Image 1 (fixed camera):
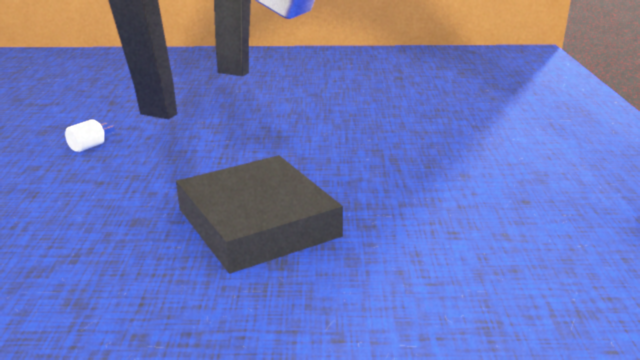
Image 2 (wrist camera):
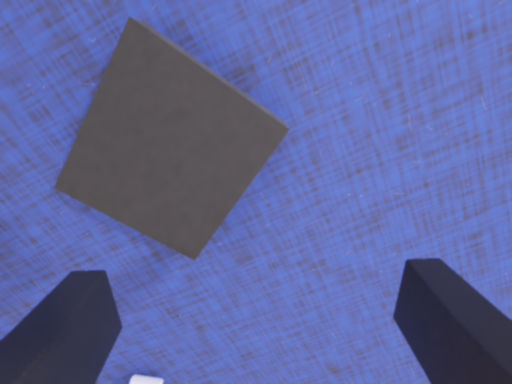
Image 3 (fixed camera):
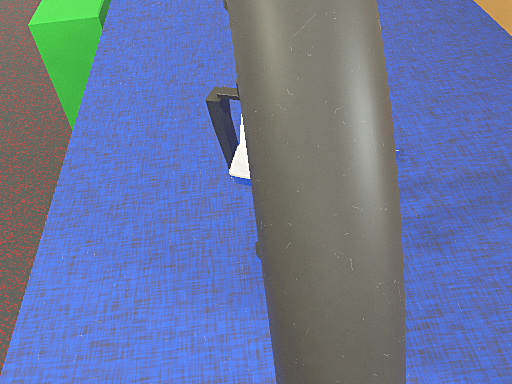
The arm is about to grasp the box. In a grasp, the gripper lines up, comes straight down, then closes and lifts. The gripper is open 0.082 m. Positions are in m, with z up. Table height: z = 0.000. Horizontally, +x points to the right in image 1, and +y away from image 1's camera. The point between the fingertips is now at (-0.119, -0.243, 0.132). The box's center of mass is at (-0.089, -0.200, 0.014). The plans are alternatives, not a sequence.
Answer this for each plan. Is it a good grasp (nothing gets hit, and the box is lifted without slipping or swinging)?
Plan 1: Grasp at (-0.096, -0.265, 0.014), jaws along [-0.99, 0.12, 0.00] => No.
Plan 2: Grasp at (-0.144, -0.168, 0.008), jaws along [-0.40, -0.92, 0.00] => No.
